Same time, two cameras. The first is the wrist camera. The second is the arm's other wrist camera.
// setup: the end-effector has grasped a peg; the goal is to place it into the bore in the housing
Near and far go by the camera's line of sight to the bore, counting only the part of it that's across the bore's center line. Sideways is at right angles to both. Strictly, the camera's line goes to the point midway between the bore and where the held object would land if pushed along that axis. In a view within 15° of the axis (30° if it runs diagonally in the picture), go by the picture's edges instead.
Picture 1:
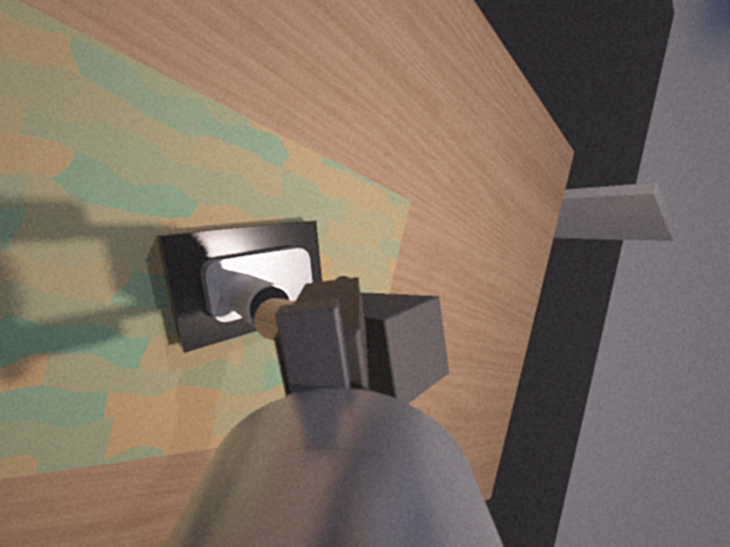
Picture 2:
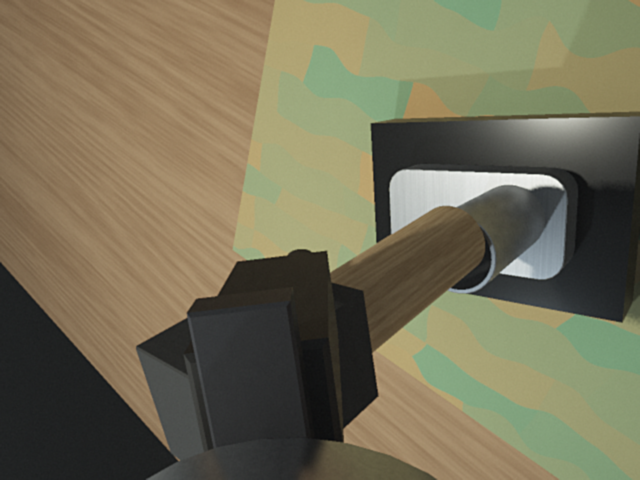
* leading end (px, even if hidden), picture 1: (273, 318)
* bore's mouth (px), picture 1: (271, 307)
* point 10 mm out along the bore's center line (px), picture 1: (276, 310)
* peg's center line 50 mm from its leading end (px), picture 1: (309, 326)
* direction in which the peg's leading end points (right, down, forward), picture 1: [-0.66, 0.02, 0.75]
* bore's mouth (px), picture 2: (454, 254)
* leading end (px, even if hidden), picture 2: (453, 237)
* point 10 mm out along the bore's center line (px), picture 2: (444, 261)
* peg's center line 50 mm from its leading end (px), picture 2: (384, 287)
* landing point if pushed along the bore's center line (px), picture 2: (455, 236)
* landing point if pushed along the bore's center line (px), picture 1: (271, 318)

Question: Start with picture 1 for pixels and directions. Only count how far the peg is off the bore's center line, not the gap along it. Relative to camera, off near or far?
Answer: Far

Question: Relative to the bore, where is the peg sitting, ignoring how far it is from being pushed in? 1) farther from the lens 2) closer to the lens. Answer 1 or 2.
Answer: 1

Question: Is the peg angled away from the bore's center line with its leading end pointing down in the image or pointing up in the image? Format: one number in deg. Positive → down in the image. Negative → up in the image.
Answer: +9

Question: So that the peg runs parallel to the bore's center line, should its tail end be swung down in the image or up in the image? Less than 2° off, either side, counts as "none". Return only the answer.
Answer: down

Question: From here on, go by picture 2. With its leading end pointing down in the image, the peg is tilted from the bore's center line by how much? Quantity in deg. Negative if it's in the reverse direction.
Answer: -7

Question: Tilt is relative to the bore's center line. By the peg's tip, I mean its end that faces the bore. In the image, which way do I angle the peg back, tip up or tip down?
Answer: Tip down

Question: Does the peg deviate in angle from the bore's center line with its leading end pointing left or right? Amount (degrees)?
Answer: right, 4°

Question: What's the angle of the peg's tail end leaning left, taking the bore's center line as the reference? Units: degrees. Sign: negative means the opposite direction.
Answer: +4
